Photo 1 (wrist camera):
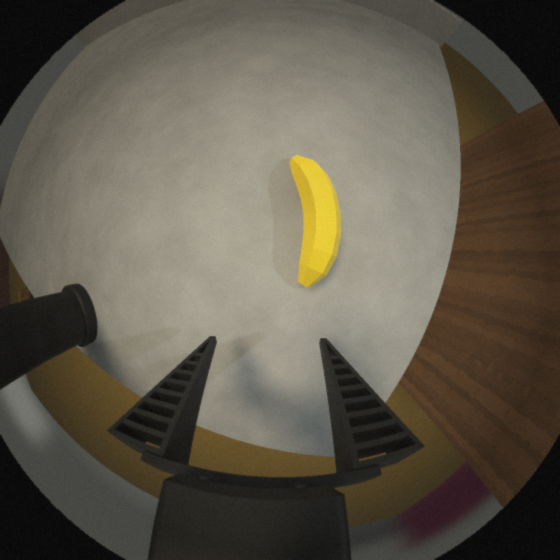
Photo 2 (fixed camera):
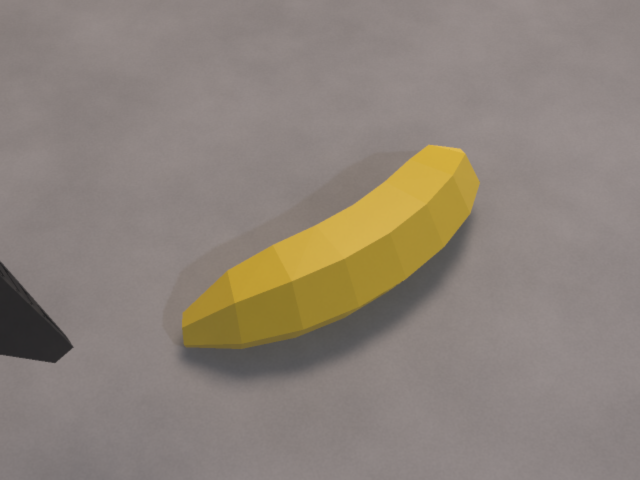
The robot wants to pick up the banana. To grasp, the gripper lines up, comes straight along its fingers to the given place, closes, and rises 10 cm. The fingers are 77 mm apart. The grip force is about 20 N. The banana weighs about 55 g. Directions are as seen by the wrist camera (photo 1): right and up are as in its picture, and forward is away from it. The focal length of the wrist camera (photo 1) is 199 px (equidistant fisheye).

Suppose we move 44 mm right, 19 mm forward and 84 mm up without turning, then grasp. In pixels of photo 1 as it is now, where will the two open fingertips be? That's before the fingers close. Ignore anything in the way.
(275, 231) and (364, 234)

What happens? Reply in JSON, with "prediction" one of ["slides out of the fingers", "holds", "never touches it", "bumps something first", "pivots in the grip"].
{"prediction": "holds"}

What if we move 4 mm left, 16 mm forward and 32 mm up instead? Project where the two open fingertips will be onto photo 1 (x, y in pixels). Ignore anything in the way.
(216, 295) and (312, 296)

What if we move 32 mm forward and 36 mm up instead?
(226, 289) and (313, 290)
